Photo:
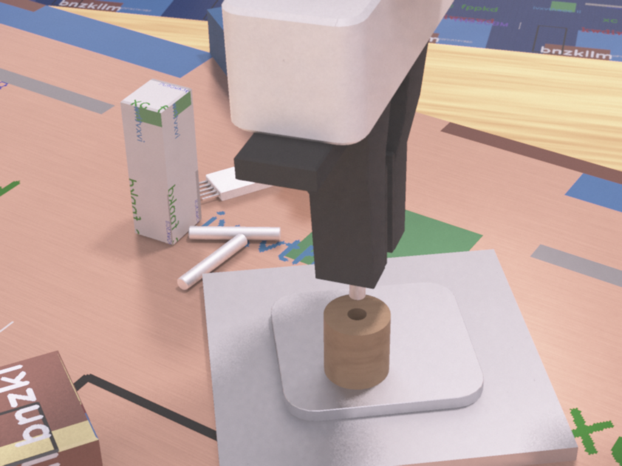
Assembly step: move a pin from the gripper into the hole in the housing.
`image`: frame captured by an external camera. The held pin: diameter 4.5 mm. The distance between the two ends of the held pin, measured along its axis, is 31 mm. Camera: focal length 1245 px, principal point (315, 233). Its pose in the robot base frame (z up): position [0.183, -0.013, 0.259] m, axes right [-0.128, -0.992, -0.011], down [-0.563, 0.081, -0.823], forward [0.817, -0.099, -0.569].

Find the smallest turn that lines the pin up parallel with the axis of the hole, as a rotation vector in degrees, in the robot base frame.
[-1, 1, 0]
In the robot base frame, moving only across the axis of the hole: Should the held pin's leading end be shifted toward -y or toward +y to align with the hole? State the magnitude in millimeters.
0 mm
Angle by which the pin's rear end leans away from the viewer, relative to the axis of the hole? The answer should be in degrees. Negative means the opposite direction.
-0.5
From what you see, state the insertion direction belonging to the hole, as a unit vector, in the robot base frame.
[0.00, 0.00, -1.00]
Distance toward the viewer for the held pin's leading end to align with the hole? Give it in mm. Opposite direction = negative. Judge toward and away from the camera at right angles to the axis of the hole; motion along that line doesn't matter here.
0
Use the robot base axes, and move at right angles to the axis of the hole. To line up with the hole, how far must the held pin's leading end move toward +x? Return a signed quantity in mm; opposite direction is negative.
0
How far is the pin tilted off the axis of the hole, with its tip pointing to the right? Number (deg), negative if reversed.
-1.5
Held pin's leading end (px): (357, 295)
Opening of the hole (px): (357, 314)
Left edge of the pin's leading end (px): (348, 295)
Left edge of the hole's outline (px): (347, 314)
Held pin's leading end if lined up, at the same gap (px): (357, 295)
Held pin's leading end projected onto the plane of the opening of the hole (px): (357, 314)
